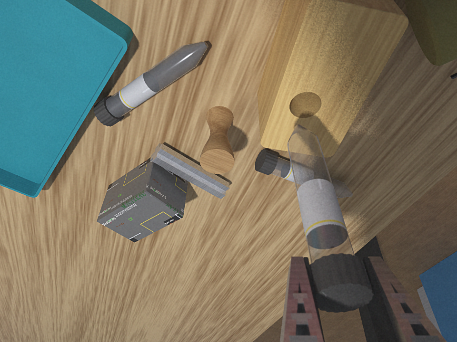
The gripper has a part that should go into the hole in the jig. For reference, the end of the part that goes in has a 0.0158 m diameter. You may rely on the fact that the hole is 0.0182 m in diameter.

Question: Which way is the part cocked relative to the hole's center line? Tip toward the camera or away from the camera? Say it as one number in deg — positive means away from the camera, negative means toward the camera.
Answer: +3
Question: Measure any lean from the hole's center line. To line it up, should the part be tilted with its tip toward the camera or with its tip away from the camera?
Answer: Tilt it 3° with its tip toward the camera.
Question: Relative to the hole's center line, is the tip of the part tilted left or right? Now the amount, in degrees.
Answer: left, 2°
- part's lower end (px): (298, 127)
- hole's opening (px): (305, 105)
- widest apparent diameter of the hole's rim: 33 px
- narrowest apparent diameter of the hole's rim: 25 px
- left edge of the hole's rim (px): (289, 109)
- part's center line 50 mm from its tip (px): (315, 194)
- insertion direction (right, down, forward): [0.02, -0.73, 0.69]
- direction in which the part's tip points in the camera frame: [0.00, -0.68, 0.73]
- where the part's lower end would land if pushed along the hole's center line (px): (294, 105)
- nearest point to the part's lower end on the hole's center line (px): (310, 127)
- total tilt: 4°
